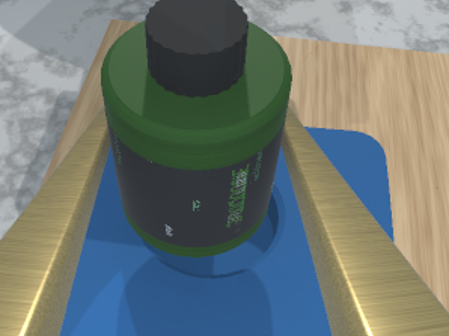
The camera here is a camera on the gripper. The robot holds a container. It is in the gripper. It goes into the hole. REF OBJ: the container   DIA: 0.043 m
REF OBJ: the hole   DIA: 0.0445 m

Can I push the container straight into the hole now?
No. Move the container 5 mm to the right and 5 mm further from the camera. Then push it straight in.
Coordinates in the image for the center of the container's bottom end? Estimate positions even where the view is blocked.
[195, 195]
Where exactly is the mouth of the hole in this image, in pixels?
[210, 210]
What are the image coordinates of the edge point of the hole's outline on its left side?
[142, 208]
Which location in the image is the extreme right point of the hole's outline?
[279, 211]
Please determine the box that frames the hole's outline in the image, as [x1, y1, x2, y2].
[141, 156, 279, 272]
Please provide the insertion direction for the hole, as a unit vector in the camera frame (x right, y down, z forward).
[0.00, 0.77, 0.64]
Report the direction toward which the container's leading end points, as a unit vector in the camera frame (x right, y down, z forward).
[0.00, 0.77, 0.64]
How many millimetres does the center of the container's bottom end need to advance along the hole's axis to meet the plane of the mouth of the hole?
17 mm
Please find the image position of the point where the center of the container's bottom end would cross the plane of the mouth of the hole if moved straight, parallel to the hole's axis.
[195, 224]
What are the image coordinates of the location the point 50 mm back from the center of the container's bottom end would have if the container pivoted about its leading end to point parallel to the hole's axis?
[195, 73]
